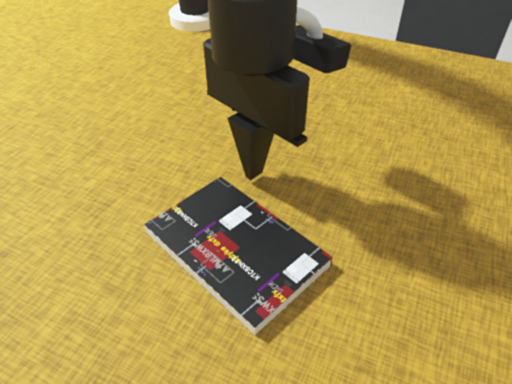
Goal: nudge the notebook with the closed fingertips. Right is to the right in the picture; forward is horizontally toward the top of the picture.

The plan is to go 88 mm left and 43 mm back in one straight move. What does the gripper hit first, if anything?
The notebook
